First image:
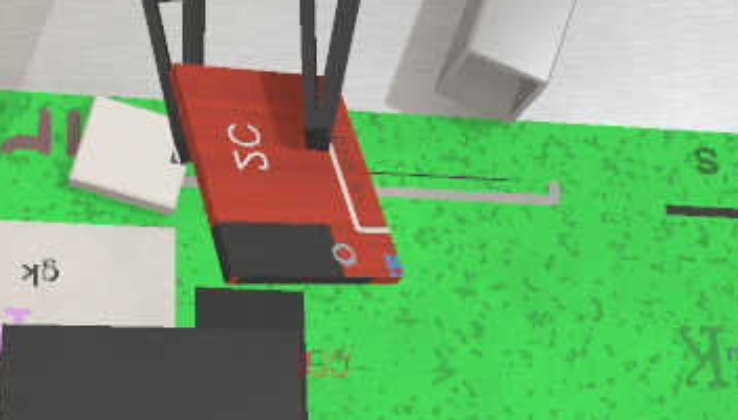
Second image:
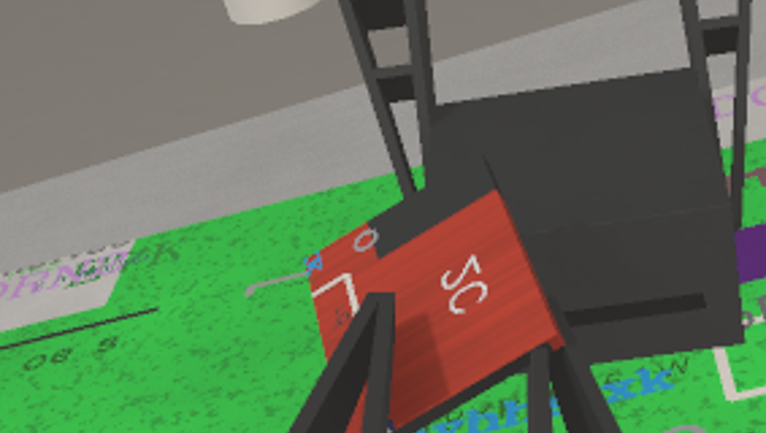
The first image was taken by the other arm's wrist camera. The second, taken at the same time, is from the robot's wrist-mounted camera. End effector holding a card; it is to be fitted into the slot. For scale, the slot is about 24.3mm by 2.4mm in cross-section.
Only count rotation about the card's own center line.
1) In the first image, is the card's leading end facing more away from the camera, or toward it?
toward

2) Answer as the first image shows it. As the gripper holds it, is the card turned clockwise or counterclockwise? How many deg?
clockwise, 31°

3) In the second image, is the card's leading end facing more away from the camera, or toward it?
away

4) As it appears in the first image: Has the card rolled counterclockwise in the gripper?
no
